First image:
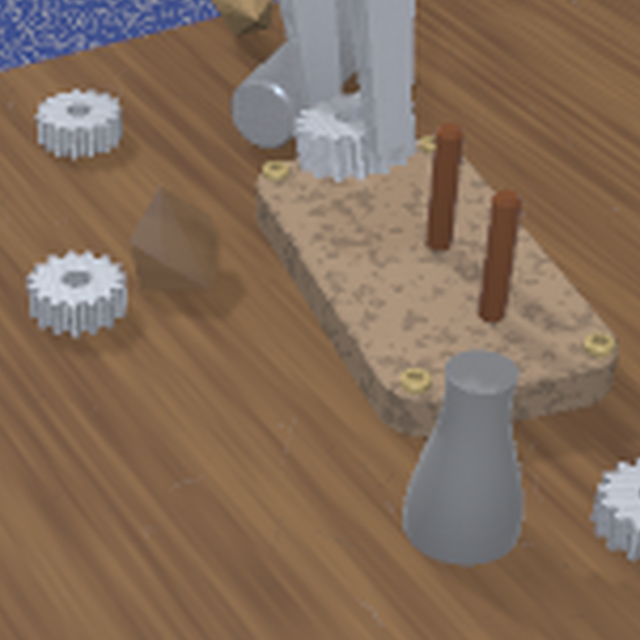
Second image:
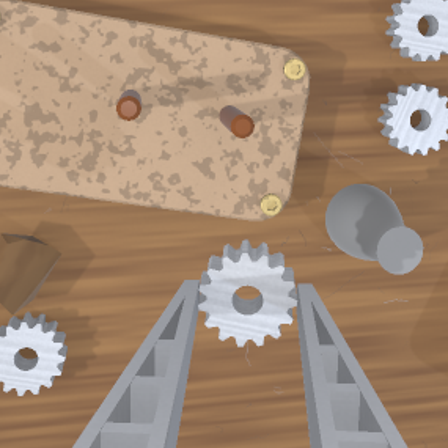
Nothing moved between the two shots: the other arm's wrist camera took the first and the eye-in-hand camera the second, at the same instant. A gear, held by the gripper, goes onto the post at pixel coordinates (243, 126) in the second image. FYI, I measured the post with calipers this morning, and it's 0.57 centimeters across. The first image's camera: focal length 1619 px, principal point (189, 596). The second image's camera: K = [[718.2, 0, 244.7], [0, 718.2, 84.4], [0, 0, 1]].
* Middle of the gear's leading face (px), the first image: (357, 155)
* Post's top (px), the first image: (507, 194)
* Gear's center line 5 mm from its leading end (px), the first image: (354, 127)
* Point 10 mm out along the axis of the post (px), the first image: (514, 145)
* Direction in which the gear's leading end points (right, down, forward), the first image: [0.17, 0.78, 0.61]
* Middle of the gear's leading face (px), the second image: (248, 285)
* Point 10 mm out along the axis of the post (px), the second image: (249, 131)
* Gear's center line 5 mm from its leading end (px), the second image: (247, 295)
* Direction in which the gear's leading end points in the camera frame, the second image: [0.02, -0.14, 0.99]
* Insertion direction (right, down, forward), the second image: [-0.14, -0.05, 0.99]
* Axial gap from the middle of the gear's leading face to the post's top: 16 mm
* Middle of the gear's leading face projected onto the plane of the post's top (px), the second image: (238, 263)
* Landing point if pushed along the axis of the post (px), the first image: (353, 235)

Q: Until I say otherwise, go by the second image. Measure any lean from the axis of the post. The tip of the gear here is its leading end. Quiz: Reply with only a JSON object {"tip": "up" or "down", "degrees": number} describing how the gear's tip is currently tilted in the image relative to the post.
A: {"tip": "up", "degrees": 5.1}

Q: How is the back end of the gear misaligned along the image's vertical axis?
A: Tilted down

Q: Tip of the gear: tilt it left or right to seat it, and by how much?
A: Left by 9.2°

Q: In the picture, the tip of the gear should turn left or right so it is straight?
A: left

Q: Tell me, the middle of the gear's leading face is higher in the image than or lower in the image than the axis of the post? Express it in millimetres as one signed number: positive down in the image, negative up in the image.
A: 33
